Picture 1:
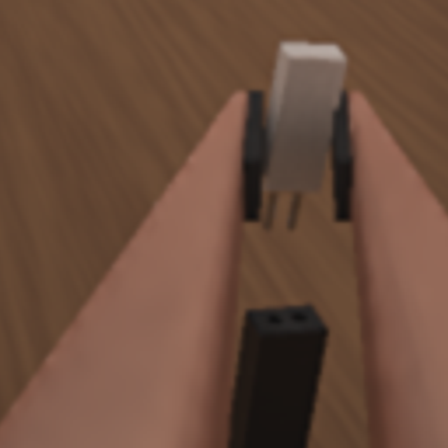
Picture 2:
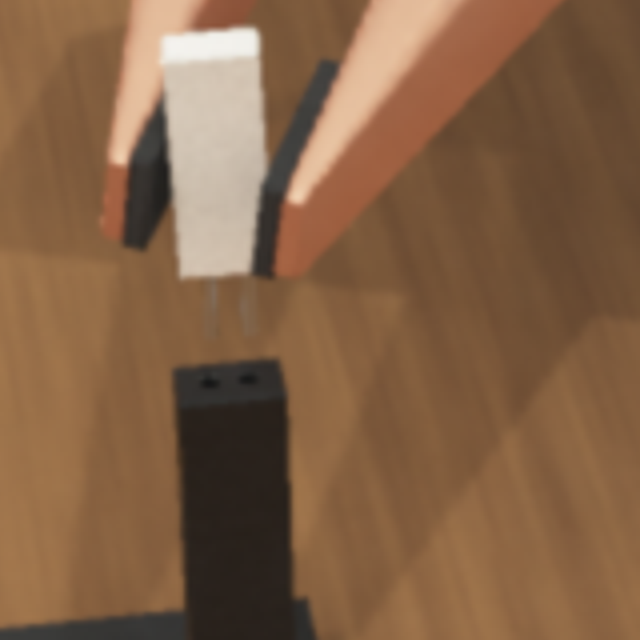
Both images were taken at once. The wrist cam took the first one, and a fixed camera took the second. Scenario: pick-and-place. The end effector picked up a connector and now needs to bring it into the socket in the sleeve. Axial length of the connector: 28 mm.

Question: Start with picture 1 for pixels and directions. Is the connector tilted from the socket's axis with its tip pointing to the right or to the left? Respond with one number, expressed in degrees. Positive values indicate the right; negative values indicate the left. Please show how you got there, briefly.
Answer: Tip at [278, 228]
20 mm back along its center line: [303, 102]
If it were straight, that would be at [298, 100]
The difference has a component of 5.7 px to the right
At about 7.48 px/mm, that's 5.7 / 7.48 = 0.8 mm
Its tail end leans asin(0.8 / 20) = 2° that way, so its tip points to the left
Final answer: -2
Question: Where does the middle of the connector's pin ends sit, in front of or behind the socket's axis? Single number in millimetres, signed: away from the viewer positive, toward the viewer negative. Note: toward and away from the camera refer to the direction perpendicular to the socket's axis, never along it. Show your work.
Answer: Picture 1: tip at [278, 228], socket at [287, 318]
Picture 2: tip at [231, 334], socket at [229, 379]
Let g be the gap along the axis, d the offset away from picture 1's camera, and s the offset to the right in picture 1
s ≈ -3.1 mm
In picture 1 it looks 12.5 mm out along the axis: 0.84 g + 0.55 d + 0.01 s = 12.5
In picture 2 it looks 3.9 mm out along the axis: 0.84 g - 0.51 d + 0.18 s = 3.9
Solving: g = 9.9 mm, d = 7.6 mm
Final answer: +7.6
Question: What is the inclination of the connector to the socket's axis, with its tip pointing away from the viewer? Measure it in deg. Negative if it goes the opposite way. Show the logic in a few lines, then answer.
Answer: Tip at [278, 228]
20 mm back along its center line: [303, 102]
If it were straight, that would be at [298, 100]
The difference has a component of 1.1 px toward the viewer
At about 2.91 px/mm, that's 1.1 / 2.91 = 0.4 mm
Its tail end leans asin(0.4 / 20) = 1° that way, so its tip points away from the viewer
Final answer: +1
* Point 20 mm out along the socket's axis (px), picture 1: [307, 194]
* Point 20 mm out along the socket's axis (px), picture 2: [221, 186]
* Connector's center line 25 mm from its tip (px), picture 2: [211, 73]
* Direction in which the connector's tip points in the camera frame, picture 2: [0.09, 0.75, 0.66]
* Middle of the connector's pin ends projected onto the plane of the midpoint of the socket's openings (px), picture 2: [235, 428]
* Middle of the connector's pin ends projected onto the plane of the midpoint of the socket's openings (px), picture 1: [269, 286]
